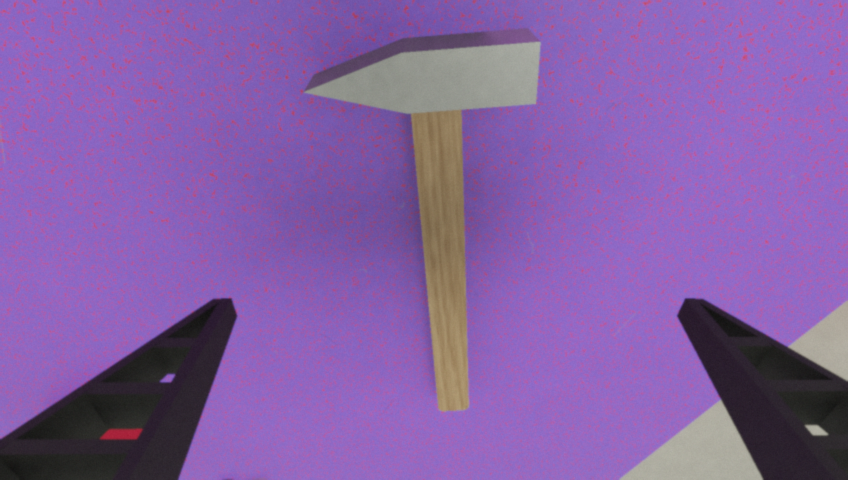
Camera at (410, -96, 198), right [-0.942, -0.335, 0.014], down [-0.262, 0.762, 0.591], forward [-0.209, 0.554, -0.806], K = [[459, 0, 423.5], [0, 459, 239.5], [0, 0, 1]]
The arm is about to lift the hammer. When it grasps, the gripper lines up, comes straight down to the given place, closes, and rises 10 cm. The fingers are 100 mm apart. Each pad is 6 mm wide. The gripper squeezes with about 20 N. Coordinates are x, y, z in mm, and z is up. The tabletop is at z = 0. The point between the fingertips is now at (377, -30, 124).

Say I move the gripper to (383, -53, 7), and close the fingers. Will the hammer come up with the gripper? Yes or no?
No

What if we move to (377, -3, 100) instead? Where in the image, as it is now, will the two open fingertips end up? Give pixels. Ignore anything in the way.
(252, 311) and (587, 311)

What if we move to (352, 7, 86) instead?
(335, 318) and (623, 318)

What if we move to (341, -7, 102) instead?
(374, 334) and (699, 334)

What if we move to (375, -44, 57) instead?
(314, 132) and (620, 134)

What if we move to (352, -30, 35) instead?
(373, 159) and (628, 161)

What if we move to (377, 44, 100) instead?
(233, 402) and (515, 401)

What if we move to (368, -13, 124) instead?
(268, 361) and (670, 360)

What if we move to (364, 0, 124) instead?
(275, 397) and (649, 395)
